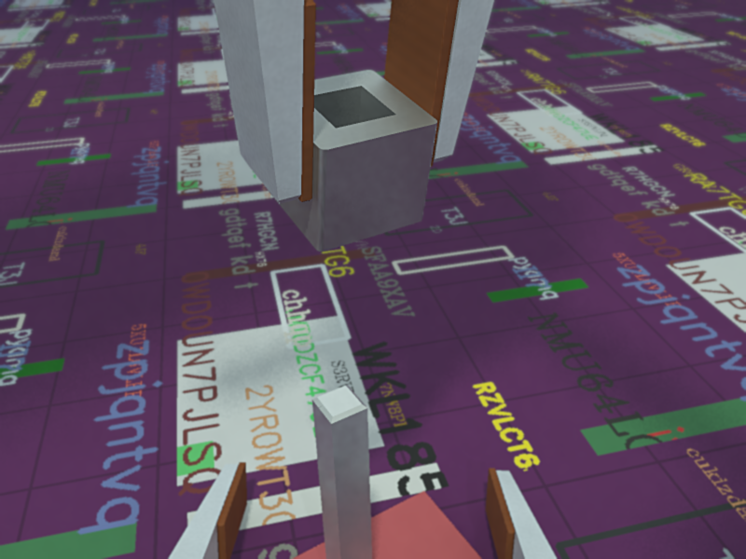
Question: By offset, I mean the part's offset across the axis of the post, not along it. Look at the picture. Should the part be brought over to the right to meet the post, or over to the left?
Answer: left
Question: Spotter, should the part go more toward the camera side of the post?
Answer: Yes
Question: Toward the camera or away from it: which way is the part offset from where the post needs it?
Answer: Away
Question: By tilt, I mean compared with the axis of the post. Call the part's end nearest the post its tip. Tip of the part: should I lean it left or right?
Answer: Right.
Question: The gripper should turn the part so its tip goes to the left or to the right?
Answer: So the tip goes to the right.
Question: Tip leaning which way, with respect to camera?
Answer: Away from the camera.
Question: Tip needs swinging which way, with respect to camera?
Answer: Toward the camera.
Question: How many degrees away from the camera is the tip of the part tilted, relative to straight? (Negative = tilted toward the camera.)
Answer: 9°
